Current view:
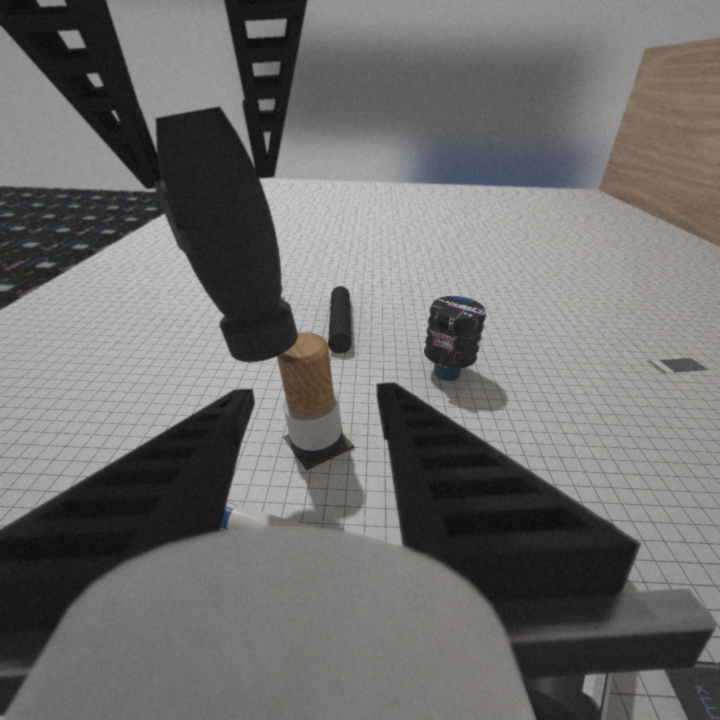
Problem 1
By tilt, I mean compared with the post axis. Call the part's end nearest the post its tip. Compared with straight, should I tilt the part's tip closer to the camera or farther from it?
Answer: Farther from the camera.
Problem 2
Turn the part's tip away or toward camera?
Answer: away
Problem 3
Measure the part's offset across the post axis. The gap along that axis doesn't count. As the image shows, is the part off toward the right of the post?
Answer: No
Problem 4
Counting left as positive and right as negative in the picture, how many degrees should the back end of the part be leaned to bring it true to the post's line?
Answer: -5°
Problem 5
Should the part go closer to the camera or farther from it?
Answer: Farther
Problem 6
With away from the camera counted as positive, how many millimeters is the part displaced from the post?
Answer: -11 mm
